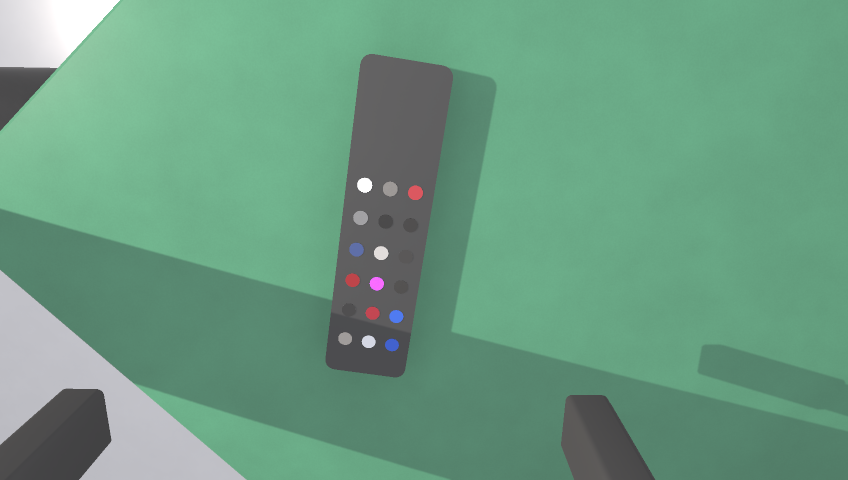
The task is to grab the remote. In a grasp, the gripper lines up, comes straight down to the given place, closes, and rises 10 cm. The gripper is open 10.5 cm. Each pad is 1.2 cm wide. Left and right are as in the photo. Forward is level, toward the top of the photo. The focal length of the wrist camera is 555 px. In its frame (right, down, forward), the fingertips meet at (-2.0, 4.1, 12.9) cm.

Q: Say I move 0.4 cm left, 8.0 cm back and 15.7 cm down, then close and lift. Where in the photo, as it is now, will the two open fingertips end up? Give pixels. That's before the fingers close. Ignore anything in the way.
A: (280, 373) and (473, 375)

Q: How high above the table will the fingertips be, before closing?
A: 0.4 cm

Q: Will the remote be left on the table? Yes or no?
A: Yes

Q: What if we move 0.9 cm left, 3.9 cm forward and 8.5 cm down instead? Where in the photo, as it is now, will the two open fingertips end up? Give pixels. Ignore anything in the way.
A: (192, 180) and (485, 186)

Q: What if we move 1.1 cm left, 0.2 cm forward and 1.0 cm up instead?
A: (31, 434) and (523, 440)

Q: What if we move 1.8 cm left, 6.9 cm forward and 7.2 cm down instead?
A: (137, 96) and (466, 103)

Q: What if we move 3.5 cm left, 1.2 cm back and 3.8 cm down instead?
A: (66, 375) and (414, 379)

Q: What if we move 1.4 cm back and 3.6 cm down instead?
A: (180, 386) and (529, 391)

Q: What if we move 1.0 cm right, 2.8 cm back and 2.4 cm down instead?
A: (205, 453) and (571, 457)

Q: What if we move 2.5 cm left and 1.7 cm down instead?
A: (47, 378) and (451, 383)
